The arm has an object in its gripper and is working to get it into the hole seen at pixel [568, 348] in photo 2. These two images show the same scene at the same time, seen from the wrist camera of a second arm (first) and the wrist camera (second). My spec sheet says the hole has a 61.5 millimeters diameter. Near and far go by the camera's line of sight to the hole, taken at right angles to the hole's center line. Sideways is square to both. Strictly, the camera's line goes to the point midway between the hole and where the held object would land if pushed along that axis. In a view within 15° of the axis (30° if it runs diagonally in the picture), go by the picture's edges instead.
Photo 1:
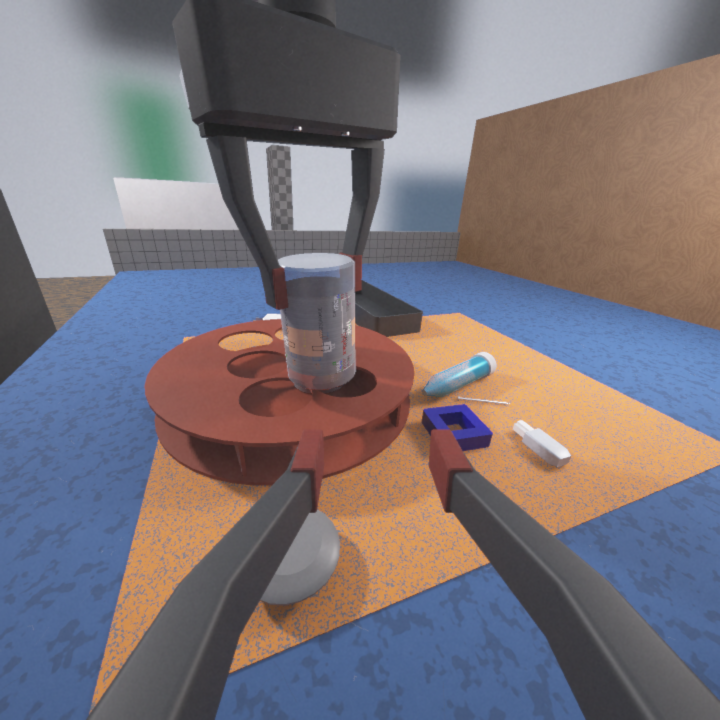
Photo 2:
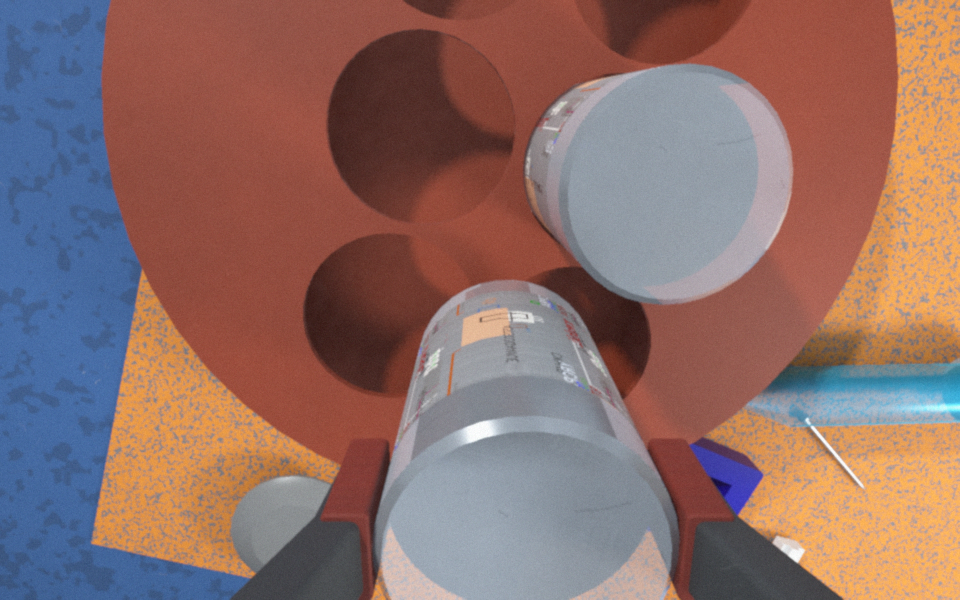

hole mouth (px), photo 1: (344, 379)
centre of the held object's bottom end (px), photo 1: (322, 372)
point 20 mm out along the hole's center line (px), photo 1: (345, 360)
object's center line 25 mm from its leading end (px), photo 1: (320, 347)
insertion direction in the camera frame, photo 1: [-0.04, 0.90, 0.44]
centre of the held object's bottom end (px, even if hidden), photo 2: (505, 362)
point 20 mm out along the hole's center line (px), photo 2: (580, 369)
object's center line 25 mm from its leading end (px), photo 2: (509, 394)
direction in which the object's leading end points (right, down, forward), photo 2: [0.00, -0.29, 0.96]
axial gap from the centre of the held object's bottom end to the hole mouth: 15 mm
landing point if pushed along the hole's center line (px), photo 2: (501, 346)
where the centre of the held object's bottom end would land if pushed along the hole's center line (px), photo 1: (322, 386)
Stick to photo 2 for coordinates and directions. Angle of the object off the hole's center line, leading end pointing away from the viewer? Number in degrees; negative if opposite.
+1
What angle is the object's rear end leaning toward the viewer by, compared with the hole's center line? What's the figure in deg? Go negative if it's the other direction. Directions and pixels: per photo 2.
+1
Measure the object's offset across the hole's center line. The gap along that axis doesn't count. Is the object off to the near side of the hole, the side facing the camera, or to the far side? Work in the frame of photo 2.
near
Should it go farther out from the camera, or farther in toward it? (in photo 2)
Farther out from the camera, 10 mm.
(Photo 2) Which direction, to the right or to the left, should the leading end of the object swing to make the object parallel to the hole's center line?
left
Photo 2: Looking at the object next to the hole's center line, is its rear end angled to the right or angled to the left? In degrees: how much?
3 degrees left
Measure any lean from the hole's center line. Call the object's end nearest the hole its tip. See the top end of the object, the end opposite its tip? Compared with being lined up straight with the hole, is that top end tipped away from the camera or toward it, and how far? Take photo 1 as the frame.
Toward the camera, 2 degrees.
